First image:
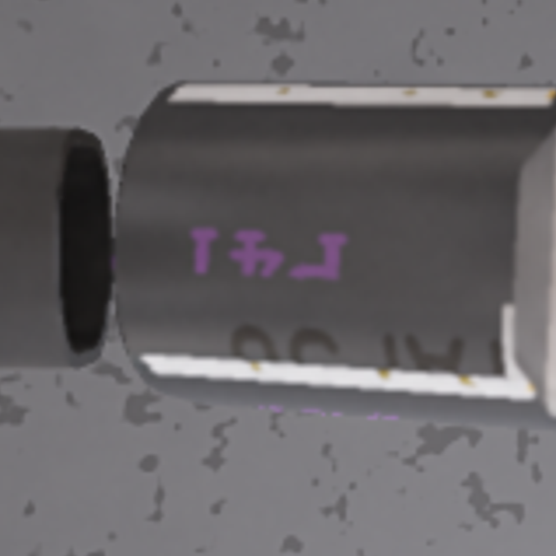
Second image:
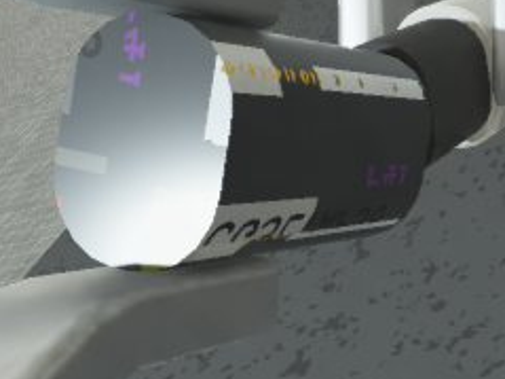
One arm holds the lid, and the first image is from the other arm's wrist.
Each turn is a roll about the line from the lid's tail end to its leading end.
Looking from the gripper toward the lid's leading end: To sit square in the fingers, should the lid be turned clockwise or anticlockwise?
anticlockwise

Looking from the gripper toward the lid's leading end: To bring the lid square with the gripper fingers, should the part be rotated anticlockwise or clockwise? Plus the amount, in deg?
anticlockwise, 9°

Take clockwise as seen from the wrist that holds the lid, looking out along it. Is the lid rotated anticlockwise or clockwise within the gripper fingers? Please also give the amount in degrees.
clockwise, 9°
